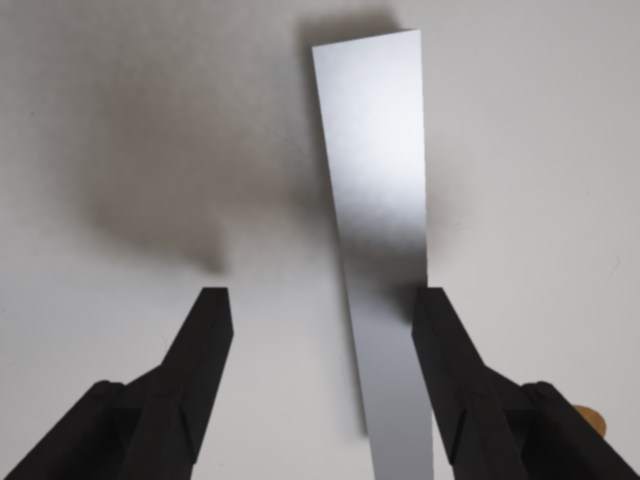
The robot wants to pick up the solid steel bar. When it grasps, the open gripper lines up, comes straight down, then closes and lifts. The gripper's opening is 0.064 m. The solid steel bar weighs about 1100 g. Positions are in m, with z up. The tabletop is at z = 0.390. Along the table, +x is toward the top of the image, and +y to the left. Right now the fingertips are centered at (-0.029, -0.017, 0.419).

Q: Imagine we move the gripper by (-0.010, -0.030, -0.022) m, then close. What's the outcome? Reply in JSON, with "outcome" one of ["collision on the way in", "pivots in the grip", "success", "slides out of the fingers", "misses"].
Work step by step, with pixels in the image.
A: Open fingertips: (316, 298) and (472, 298)
Their height above the table: 0.007 m
Way in: clear.
The fingers overlap it by 0.018 m from their tips.
Width at the pads: 0.030 m
Once gripped, the pads press on it about 5° from head-on.
Weight: about 1100 g
Center of mass: (386, 307), 0.001 m horizontally from the middle of where it's gripped
The pads can hold that.
Answer: {"outcome": "success"}

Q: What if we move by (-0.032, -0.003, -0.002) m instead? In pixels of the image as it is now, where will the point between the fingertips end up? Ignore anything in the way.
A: (328, 373)

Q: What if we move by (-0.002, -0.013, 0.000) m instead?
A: (360, 317)
